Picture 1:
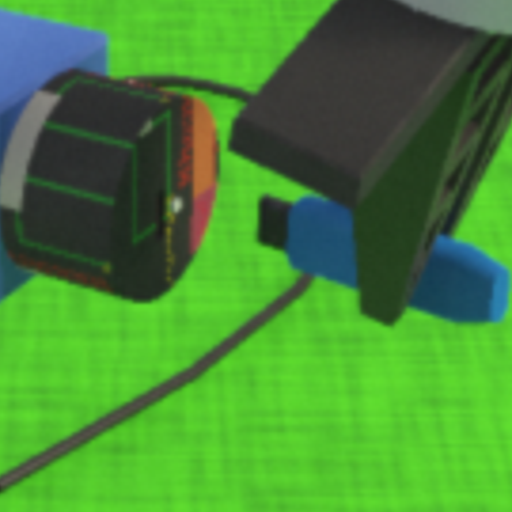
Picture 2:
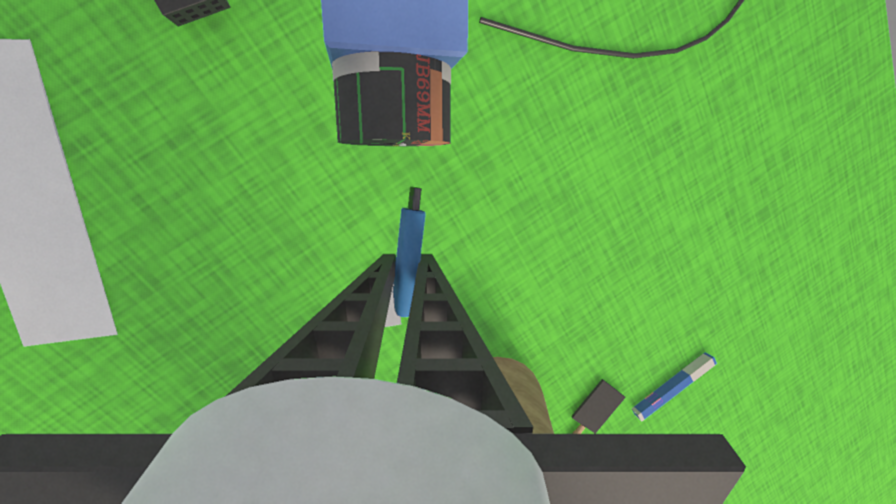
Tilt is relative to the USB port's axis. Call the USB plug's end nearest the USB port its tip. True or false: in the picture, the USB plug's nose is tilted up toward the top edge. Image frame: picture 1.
True
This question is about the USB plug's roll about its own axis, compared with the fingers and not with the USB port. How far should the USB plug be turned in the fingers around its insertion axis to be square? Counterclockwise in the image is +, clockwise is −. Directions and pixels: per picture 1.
18.2°
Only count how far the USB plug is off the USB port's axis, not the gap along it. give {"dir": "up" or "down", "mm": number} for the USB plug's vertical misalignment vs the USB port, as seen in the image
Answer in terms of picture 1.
{"dir": "up", "mm": 3.5}
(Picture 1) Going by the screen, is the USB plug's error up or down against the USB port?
The error is up on the screen.
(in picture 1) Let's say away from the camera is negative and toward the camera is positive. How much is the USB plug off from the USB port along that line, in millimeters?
-7.1 mm
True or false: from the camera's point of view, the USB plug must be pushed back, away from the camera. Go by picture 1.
False
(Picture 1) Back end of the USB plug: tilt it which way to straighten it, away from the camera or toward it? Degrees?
Away from the camera, 7.5°
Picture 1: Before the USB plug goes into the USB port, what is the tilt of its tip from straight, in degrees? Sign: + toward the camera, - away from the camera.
-7.5°
